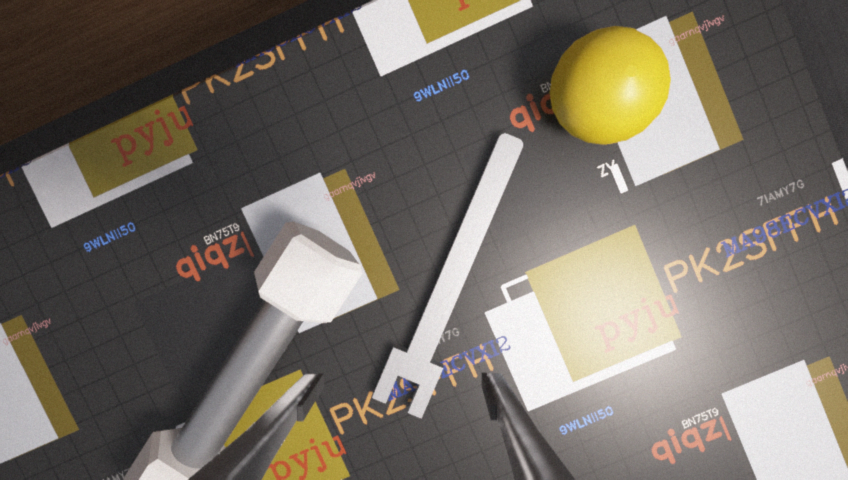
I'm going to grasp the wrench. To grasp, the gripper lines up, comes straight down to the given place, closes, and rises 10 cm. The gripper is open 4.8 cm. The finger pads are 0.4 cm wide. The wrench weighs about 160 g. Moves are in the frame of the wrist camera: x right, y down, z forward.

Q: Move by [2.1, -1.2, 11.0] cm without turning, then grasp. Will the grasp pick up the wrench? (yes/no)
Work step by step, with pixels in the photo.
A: Open fingertips: [406, 296] and [495, 295]
Their height above the table: 1.6 cm
Way in: clear.
Between the pads: nothing. They close 0.8 cm short of it.
Answer: no

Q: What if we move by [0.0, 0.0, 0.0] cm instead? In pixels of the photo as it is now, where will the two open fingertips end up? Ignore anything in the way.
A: [324, 379] and [481, 378]

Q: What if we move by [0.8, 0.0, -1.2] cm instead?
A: [342, 392] and [513, 391]

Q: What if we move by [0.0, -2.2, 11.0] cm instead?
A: [367, 278] and [456, 277]
